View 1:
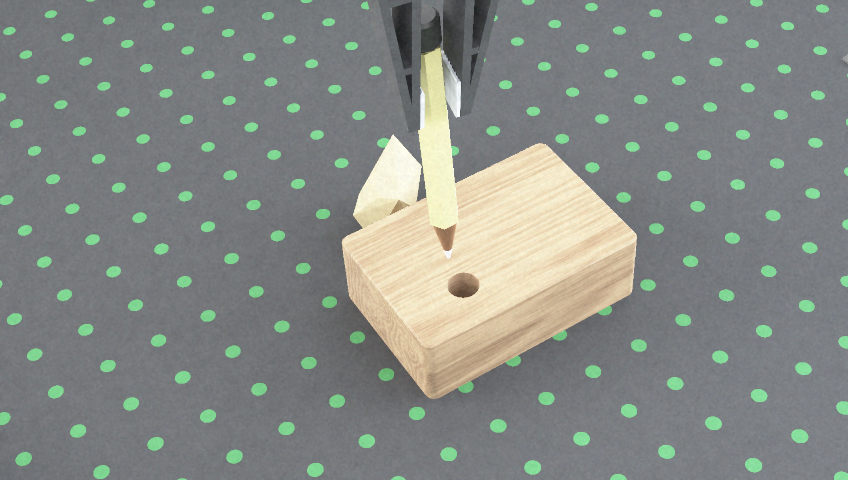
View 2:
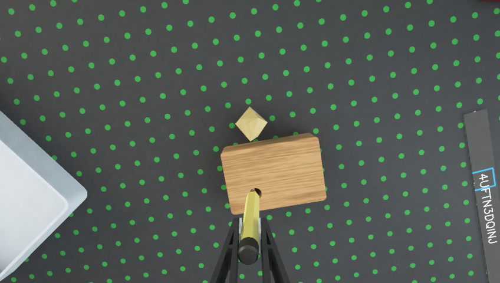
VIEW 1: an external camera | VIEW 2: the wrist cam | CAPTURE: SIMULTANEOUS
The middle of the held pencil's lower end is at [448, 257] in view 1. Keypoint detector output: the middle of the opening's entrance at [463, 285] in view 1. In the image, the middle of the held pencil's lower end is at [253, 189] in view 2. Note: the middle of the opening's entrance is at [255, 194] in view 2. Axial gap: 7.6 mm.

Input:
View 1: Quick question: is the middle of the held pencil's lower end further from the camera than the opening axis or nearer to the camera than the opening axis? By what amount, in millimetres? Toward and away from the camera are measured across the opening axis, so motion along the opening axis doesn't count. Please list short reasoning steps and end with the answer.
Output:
View 1: leading end at [448, 257], opening at [463, 285]
View 2: leading end at [253, 189], opening at [255, 194]
Let g be the gap along the axis, d the offset away from view 1's camera, and s the offset to the right in view 1
s ≈ -4.3 mm
In view 1 it looks 9.3 mm out along the axis: 0.64 g + 0.76 d + 0.01 s = 9.3
In view 2 it looks -4.1 mm out along the axis: 0.33 g - 0.86 d + 0.39 s = -4.1
Solving: g = 7.7 mm, d = 5.8 mm
=> 5.8 mm further
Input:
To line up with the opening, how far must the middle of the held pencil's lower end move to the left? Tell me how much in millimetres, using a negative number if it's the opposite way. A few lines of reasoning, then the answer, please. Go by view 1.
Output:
Leading end at [448, 257], opening at [463, 285]
Gap along the axis ≈ 7.6 mm
Pushed straight in, it lands at [449, 272]
Its miss has a component of 13.1 px to the left
Scale that way ≈ 3.05 px/mm
Offset = 13.1 / 3.05 = 4.3 mm
=> -4.3
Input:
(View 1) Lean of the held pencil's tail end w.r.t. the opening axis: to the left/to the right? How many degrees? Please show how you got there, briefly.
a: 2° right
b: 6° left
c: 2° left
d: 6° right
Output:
Leading end at [448, 257]
50 mm back along its center line: [436, 148]
If it were straight, that would be at [442, 146]
The difference has a component of 6.1 px to the left
At about 3.35 px/mm, that's 6.1 / 3.35 = 1.8 mm
Its tail end leans asin(1.8 / 50) = 2° that way, so its leading end points to the right
=> c
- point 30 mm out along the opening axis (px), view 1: [460, 222]
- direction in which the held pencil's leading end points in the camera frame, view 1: [0.09, 0.66, 0.75]
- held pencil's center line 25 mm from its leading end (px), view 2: [252, 199]
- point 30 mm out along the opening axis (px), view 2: [256, 207]
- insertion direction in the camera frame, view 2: [0.00, -0.15, 0.99]
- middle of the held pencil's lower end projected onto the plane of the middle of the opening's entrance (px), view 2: [253, 186]
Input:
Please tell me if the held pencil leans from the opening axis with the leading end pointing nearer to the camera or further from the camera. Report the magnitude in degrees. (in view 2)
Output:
0°
